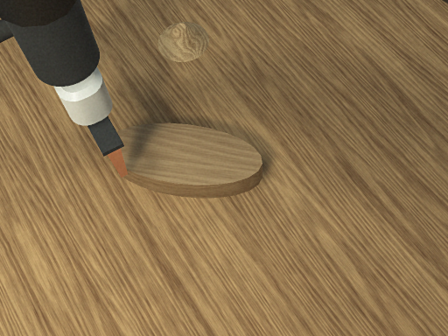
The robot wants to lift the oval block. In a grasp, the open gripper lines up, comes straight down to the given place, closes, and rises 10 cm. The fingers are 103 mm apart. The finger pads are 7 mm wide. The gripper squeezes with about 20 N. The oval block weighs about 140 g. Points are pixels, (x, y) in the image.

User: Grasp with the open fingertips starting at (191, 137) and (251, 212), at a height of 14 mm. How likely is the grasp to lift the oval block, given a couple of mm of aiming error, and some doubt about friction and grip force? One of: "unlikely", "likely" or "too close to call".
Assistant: unlikely
